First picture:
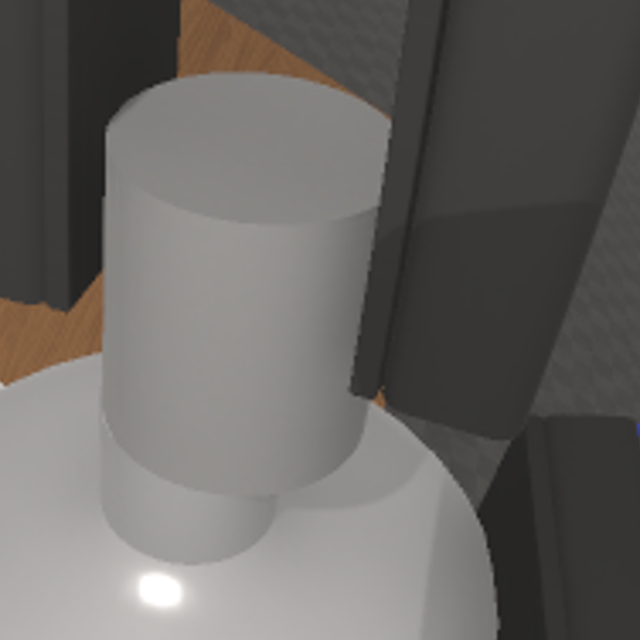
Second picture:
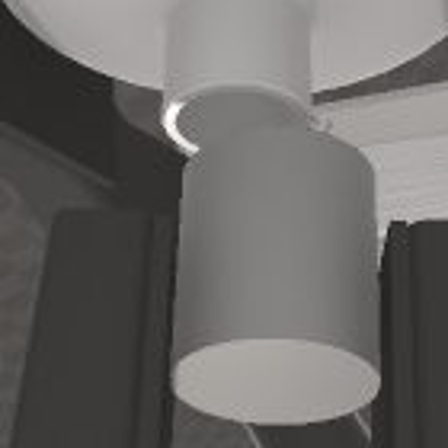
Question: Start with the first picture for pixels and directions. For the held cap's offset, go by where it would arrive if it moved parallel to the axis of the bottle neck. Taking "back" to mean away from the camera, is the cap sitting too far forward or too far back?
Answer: too far forward

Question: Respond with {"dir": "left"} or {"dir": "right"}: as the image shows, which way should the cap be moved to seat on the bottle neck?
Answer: {"dir": "left"}

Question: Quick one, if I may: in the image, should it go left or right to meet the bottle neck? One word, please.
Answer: left

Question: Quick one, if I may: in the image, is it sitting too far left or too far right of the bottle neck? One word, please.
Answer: right

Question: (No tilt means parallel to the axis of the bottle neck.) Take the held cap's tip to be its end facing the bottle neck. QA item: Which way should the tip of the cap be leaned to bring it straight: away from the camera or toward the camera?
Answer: The tip should be leaned 5° away from the camera.

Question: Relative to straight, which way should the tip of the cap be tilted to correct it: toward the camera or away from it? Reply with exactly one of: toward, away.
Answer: away
